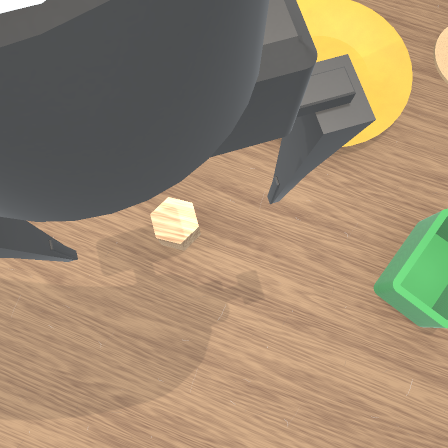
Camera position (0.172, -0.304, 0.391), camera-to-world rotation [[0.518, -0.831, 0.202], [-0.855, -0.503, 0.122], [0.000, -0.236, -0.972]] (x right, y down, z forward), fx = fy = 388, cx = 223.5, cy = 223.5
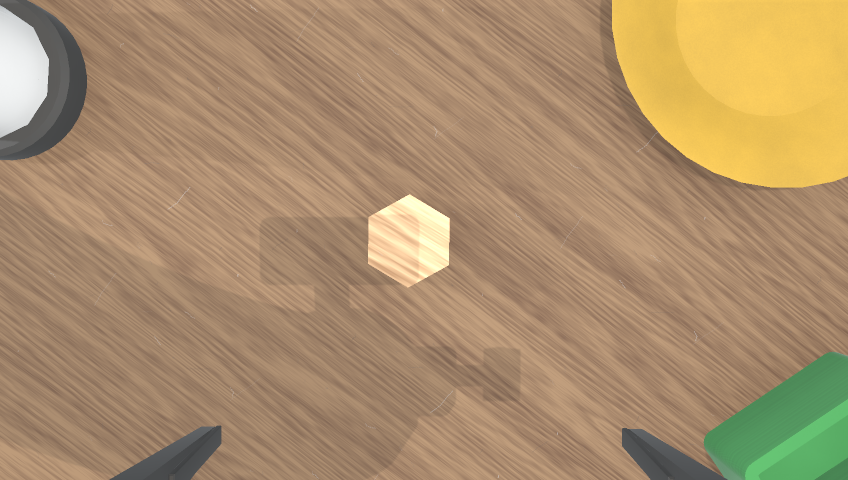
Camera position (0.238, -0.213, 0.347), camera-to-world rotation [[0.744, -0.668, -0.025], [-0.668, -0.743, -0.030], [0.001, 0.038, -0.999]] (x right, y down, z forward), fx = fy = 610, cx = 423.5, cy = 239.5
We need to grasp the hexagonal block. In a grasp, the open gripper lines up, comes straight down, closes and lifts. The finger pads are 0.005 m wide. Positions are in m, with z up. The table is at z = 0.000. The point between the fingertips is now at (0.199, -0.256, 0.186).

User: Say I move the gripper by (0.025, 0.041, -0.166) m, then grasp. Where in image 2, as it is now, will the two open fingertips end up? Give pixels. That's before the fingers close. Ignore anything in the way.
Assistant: (306, 236) and (506, 237)

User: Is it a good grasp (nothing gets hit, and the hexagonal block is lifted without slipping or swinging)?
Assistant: Yes

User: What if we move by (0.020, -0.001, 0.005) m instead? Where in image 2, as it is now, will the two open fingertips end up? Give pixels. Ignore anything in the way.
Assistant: (276, 394) and (690, 396)

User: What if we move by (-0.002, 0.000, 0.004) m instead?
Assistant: (211, 444) and (621, 446)

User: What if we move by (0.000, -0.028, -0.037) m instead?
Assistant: (317, 457) and (641, 459)

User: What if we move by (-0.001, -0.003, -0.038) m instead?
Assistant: (264, 403) and (588, 404)

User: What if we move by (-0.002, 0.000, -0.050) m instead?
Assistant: (265, 386) and (571, 388)

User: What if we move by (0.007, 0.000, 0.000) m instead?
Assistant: (240, 418) and (640, 420)
